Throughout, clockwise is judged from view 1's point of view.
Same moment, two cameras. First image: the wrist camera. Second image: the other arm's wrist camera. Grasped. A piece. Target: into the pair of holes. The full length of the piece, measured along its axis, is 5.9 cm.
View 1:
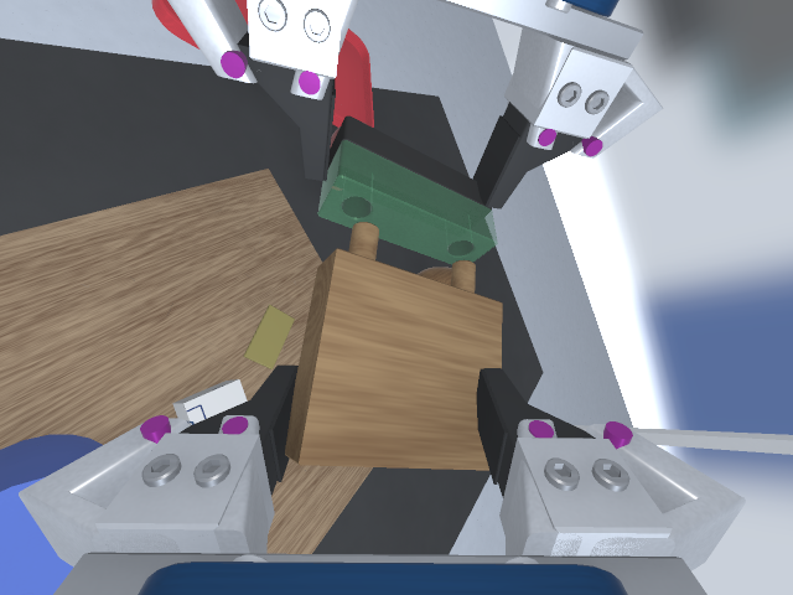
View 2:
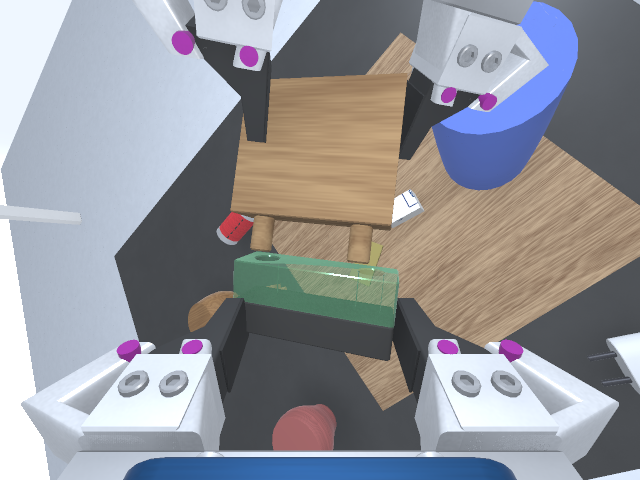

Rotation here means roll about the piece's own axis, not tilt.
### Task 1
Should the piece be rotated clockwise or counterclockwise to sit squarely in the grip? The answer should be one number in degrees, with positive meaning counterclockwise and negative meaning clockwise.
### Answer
28.8
